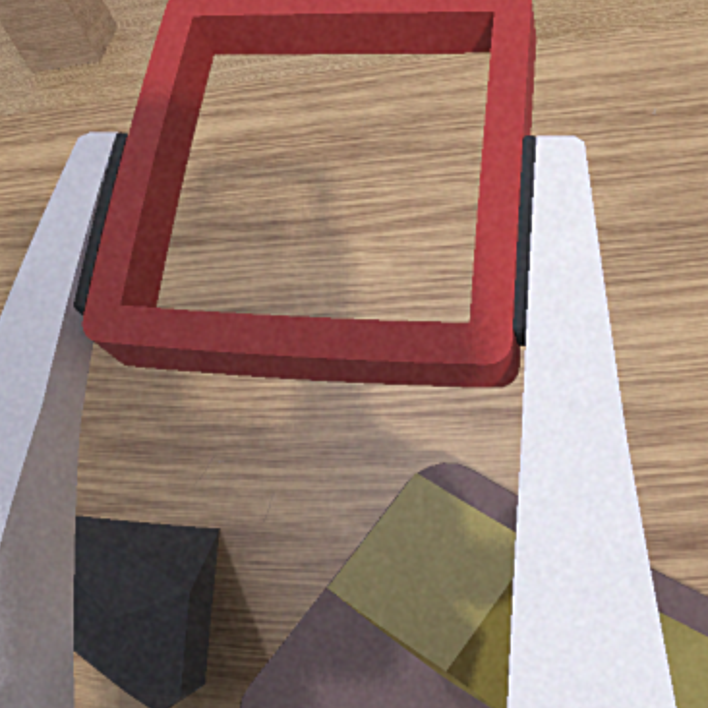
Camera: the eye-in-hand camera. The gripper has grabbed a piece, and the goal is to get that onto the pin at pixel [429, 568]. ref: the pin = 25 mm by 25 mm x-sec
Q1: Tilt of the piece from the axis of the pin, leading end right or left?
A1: Left

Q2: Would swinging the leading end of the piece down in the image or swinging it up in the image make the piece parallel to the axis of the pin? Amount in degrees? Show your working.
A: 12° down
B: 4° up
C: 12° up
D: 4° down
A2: Leading end at (329, 188)
10 mm back along its center line: (305, 141)
If it were straight, that would be at (297, 125)
The difference has a component of 15.7 px down in the image
At about 7.63 px/mm, that's 15.7 / 7.63 = 2.1 mm
Its rear end leans asin(2.1 / 10) = 12° that way, so its leading end points up in the image
=> A

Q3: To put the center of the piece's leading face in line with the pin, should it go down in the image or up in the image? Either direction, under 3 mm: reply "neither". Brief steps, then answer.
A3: Leading end at (329, 188), pin at (429, 568)
Gap along the axis ≈ 74.3 mm
Pushed straight on, it lands at (490, 472)
Its miss has a component of 95.7 px up in the image
Scale that way ≈ 5.64 px/mm
Offset = 95.7 / 5.64 = 17.0 mm
=> Down

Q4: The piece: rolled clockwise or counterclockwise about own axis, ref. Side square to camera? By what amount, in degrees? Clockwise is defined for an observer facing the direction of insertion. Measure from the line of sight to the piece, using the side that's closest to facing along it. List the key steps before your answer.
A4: Across its leading end, its midline runs from (151, 184) to (528, 190)
Square to the camera, that would run from (157, 280) to (502, 97)
So it's rolled about 33° clockwise
=> 33° clockwise

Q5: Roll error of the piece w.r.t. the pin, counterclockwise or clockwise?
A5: Counterclockwise
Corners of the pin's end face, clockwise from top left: (415, 472), (536, 544), (446, 671), (327, 587)
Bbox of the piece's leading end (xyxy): [112, 25, 537, 389]
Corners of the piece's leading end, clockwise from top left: (192, 29), (537, 25), (519, 389), (112, 365)
